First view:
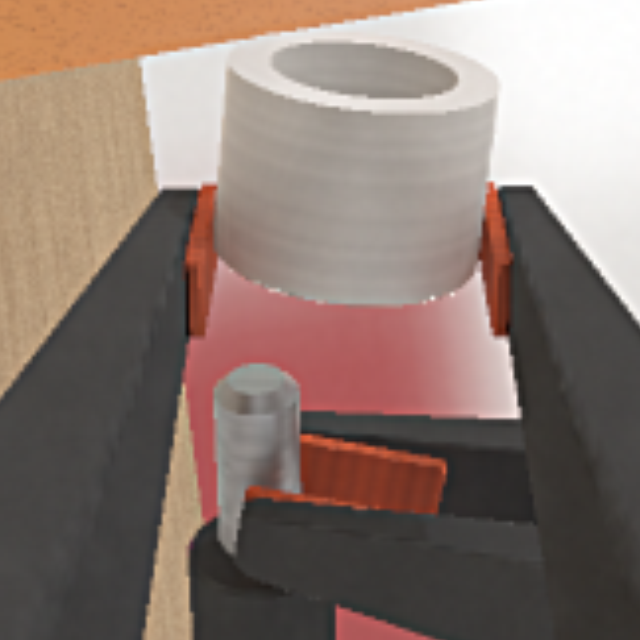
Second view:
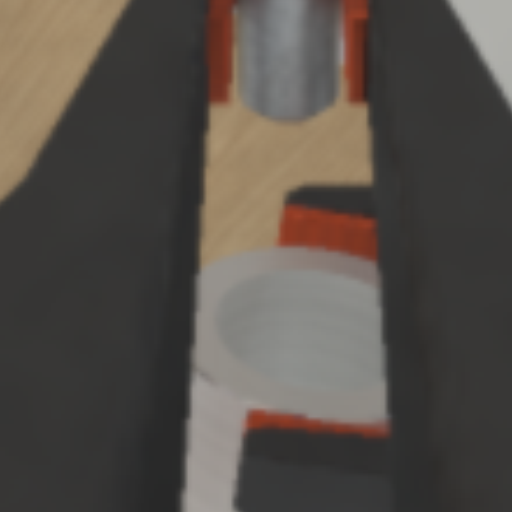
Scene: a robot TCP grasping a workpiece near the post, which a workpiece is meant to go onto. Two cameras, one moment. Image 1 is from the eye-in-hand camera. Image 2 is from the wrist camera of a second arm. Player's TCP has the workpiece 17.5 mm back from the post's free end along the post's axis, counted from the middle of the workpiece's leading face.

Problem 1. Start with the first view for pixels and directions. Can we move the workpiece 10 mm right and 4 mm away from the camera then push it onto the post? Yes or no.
No. That move goes the wrong way. Swing the workpiece's back end 6° left and 7° towards the camera, pivoting on its leading end. Move the workpiece 10 mm left and 4 mm away from the camera. Then push it straight on.

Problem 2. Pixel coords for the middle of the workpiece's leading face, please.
(344, 252)

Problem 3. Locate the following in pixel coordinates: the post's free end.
(255, 378)

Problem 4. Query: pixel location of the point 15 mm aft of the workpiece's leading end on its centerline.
(359, 113)

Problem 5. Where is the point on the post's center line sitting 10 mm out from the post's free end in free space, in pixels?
(253, 298)

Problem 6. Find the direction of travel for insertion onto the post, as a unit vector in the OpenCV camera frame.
[0.00, 0.89, 0.45]

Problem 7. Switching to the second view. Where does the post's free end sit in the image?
(288, 104)

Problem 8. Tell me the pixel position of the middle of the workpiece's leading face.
(317, 327)

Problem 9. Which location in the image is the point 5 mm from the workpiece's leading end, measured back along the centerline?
(310, 373)

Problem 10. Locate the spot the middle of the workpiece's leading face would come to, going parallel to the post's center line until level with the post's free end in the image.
(318, 169)

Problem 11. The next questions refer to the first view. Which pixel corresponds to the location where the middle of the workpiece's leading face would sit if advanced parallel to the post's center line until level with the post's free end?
(345, 396)
